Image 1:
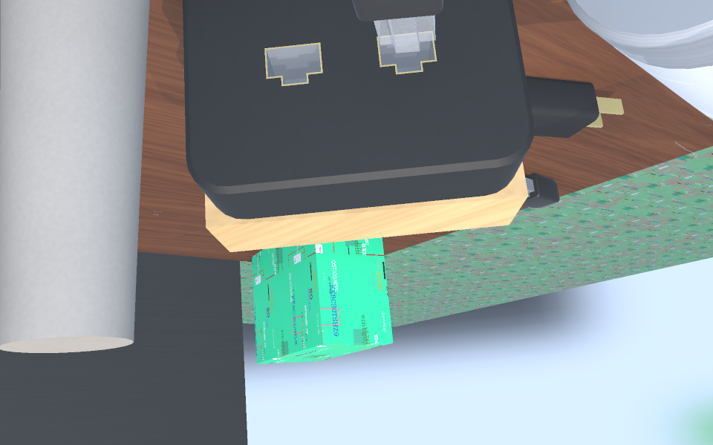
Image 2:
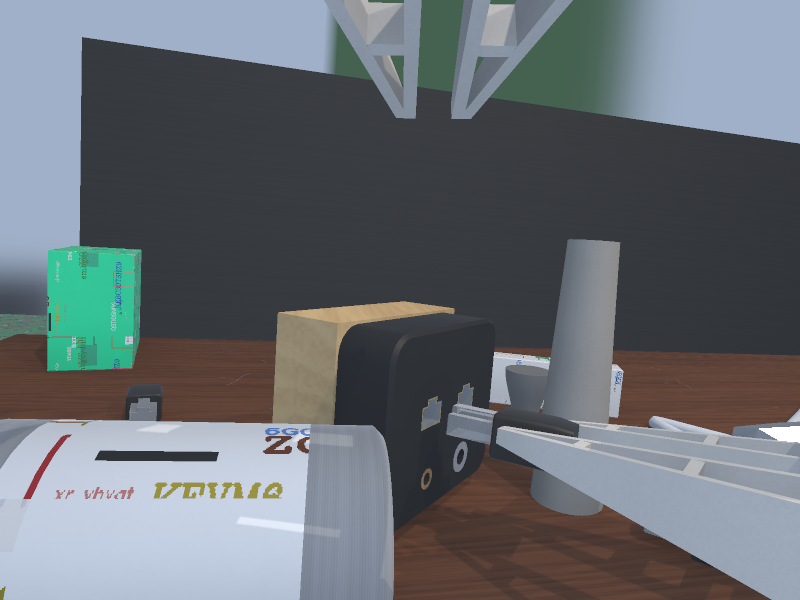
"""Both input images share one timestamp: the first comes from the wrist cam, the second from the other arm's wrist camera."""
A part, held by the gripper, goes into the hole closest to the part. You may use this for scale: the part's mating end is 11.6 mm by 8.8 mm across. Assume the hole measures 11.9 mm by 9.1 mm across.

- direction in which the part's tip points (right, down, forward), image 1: [0.18, 0.26, 0.95]
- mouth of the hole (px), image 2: [431, 415]
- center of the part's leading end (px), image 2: [452, 420]

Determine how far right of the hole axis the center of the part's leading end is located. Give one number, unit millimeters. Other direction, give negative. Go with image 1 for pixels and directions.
0.0
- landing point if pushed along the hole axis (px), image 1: [406, 49]
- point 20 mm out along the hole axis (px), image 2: [486, 430]
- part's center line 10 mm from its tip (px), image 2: [482, 427]
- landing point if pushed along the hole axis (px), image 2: [431, 415]

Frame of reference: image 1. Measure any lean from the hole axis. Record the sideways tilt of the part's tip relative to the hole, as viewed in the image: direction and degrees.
Right, 7°

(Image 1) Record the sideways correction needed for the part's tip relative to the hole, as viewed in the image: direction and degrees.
Left, 7°
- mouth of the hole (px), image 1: [406, 48]

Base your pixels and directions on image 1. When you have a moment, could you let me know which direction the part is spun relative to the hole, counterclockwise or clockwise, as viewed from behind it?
Clockwise

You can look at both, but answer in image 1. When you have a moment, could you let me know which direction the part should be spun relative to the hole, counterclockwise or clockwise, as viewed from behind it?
Counterclockwise
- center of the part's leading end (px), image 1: [407, 29]

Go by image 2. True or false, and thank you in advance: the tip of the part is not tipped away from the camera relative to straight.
True

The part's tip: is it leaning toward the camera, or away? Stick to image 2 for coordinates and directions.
toward
